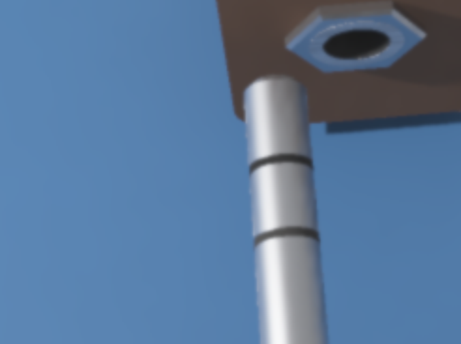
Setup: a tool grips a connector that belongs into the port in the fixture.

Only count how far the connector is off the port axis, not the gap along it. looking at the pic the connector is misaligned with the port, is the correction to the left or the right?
to the right
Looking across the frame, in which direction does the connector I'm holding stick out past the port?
To the left.
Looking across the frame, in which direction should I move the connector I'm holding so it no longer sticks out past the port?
To the right.
